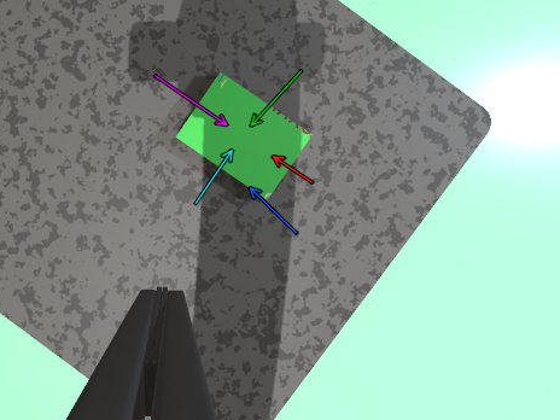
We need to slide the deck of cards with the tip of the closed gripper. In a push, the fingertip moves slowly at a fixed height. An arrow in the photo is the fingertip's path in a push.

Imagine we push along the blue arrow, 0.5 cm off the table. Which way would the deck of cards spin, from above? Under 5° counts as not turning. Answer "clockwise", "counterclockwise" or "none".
clockwise
